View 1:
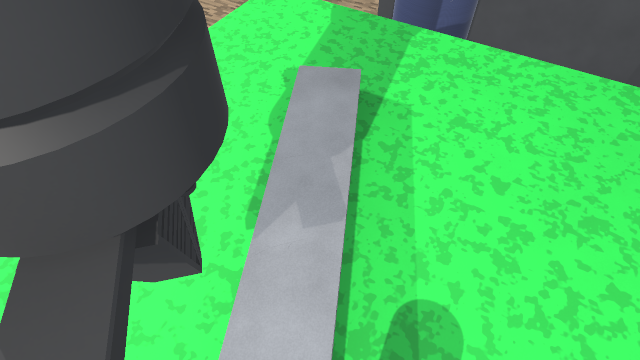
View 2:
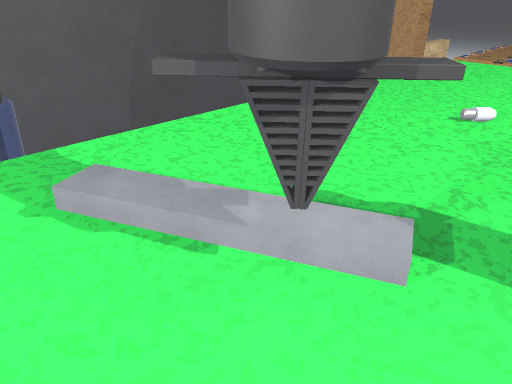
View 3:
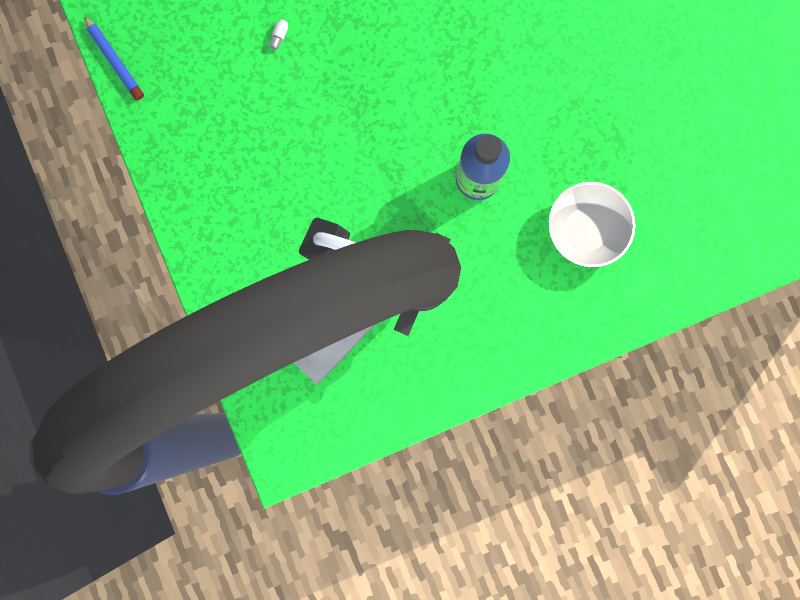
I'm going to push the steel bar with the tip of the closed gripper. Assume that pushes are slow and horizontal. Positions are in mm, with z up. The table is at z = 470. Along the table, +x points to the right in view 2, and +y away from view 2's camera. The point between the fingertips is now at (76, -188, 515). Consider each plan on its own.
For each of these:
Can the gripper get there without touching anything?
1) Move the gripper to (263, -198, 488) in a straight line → No
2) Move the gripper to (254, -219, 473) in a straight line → No
